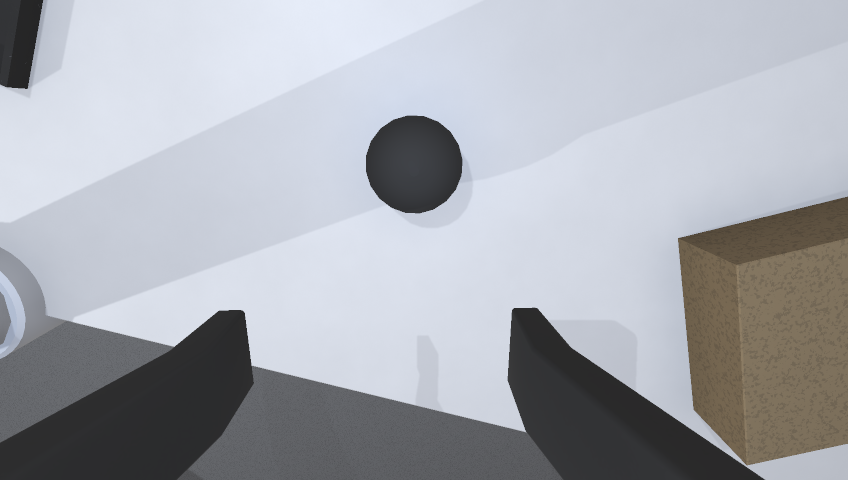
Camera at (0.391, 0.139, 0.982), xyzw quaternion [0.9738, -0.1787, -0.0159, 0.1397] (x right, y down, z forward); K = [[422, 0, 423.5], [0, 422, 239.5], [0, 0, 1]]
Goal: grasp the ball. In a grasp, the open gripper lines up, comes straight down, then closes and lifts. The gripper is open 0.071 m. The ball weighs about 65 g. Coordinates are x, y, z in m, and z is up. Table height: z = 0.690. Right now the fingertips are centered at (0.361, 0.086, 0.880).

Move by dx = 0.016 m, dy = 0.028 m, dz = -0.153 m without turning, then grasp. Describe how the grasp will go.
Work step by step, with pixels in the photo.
Open fingertips: (348, 166) and (467, 166)
Their height above the table: 0.037 m
Way in: clear.
The fingers overlap it by 0.022 m from their tips.
Width at the pads: 0.056 m
Once gripped, the pads press on it about 10° from head-on.
Weight: about 65 g
Center of mass: (414, 165), 0.001 m horizontally from the middle of where it's gripped
The pads can hold that.
Answer: It's held firmly, and lifts cleanly.

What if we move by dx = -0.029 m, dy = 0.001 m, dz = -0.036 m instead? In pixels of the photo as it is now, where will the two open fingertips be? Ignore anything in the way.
(212, 320) and (410, 318)

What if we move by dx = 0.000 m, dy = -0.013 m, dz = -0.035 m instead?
(302, 326) and (499, 325)

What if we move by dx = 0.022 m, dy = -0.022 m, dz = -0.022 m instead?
(365, 346) and (579, 344)

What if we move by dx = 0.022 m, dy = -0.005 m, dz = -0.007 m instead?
(334, 324) and (581, 322)

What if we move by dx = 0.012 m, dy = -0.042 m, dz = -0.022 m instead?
(360, 406) and (564, 403)

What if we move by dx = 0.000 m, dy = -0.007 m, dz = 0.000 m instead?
(261, 369) and (517, 367)

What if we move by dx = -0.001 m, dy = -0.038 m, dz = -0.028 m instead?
(326, 396) and (522, 394)

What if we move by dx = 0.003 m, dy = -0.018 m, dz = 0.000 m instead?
(286, 398) and (536, 395)
